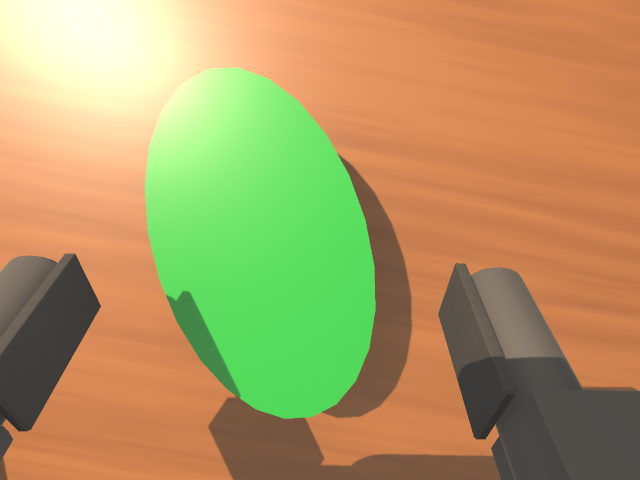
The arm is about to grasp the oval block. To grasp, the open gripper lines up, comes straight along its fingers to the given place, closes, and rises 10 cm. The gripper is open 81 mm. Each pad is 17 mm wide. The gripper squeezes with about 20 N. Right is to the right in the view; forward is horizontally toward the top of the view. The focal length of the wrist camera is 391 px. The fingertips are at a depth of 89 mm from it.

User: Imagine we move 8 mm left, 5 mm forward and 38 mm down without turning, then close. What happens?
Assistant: It's held firmly, and lifts cleanly.

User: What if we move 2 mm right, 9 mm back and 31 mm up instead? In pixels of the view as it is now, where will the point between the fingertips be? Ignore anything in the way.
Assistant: [259, 383]

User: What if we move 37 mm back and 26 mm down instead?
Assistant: [280, 387]

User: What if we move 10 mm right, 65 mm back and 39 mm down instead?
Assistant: [315, 451]

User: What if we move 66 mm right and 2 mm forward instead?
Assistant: [558, 274]

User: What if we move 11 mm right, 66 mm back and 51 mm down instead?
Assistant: [317, 435]

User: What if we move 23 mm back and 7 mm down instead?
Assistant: [273, 369]
